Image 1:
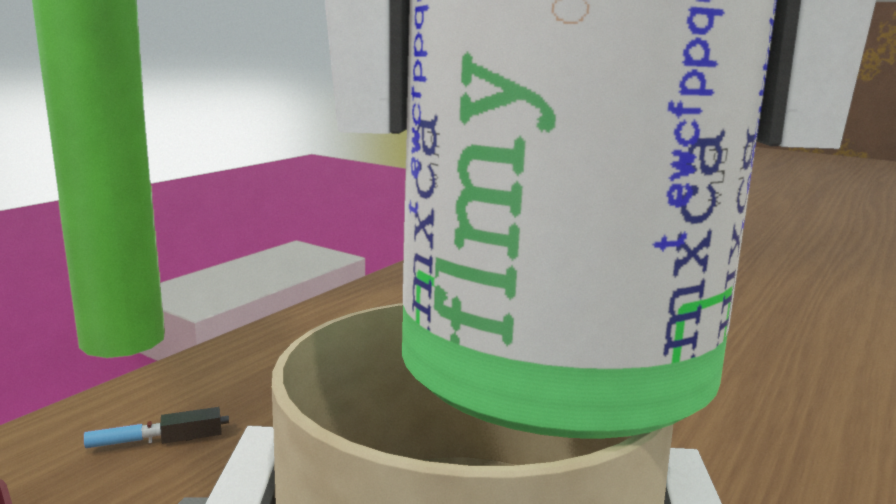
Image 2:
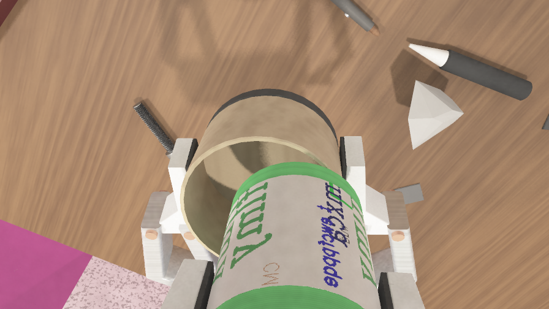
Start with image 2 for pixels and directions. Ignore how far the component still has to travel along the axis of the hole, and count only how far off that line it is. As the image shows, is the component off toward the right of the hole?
Yes
